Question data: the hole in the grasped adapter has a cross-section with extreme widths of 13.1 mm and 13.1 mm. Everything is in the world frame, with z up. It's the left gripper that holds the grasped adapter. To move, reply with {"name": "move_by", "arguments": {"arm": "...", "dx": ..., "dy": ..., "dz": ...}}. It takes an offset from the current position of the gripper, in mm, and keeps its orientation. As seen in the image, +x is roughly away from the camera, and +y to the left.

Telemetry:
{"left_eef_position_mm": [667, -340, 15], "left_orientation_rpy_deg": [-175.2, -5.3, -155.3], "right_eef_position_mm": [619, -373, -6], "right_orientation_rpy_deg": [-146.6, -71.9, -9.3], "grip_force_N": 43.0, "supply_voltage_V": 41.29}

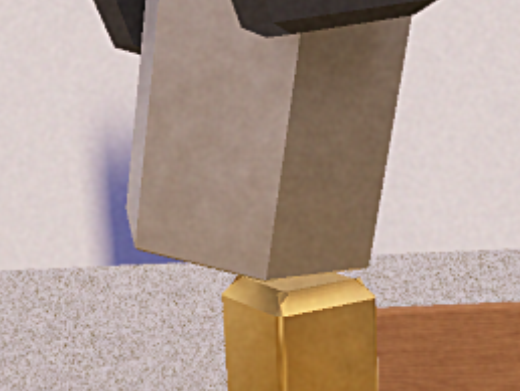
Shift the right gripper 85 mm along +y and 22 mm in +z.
{"name": "move_by", "arguments": {"arm": "right", "dx": 0, "dy": 85, "dz": 22}}
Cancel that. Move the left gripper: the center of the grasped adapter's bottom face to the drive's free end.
{"name": "move_by", "arguments": {"arm": "left", "dx": -2, "dy": -6, "dz": -4}}
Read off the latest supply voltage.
41.29 V
